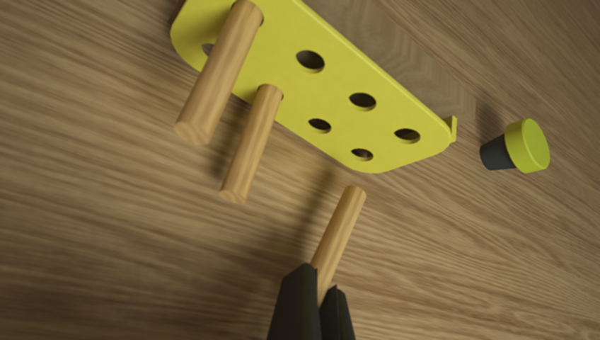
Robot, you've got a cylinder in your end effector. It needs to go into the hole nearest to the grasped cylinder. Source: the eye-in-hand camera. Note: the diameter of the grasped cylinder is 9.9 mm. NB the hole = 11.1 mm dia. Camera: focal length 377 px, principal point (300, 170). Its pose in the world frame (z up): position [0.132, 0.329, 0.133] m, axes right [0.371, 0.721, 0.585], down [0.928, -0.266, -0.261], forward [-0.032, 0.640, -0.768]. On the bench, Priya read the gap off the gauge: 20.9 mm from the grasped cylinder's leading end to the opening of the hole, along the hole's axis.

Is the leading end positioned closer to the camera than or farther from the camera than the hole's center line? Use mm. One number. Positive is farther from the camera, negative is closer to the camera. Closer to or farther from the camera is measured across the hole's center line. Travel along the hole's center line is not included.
-1.7

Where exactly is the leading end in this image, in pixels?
(355, 193)

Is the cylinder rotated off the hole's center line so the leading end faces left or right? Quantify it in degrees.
11 degrees right

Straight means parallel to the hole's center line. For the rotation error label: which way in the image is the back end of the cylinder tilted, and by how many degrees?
Left, 11°

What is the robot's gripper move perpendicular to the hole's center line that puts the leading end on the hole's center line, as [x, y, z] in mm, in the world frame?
[0.5, 0.5, -1.7]

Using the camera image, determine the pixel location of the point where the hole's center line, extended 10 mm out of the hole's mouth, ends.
(357, 173)

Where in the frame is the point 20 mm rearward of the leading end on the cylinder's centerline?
(338, 229)

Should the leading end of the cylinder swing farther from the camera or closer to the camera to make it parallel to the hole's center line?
closer

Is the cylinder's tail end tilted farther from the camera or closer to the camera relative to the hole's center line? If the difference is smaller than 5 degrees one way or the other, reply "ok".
closer

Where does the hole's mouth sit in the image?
(361, 155)

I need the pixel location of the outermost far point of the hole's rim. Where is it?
(360, 161)

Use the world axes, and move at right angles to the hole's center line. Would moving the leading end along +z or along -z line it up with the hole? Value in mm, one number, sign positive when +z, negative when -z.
-1.7

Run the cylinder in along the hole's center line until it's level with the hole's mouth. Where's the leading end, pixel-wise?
(363, 153)
